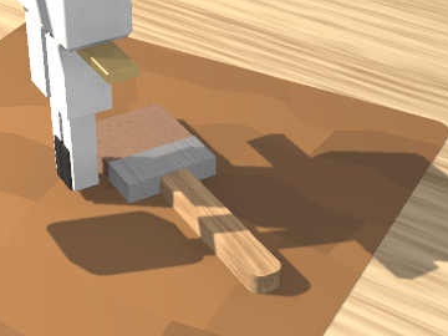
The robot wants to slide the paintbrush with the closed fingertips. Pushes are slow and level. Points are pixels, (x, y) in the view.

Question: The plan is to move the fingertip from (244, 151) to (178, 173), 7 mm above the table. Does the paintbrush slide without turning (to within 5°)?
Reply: Yes

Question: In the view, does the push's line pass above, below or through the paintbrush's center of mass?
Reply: Through it

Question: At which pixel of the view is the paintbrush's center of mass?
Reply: (169, 175)

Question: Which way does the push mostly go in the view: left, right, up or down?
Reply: left
